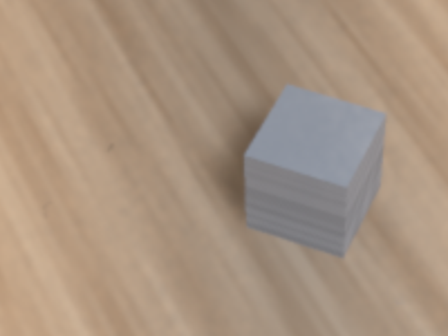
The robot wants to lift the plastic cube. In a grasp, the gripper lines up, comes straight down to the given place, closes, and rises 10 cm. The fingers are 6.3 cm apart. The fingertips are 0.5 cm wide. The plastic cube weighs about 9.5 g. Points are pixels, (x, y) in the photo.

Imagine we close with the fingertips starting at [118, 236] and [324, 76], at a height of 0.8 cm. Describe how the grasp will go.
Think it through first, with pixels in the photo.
Way in: clear.
Between the pads: nothing. They close 0.3 cm to the side of it.
Answer: The fingers miss it, and close on air.
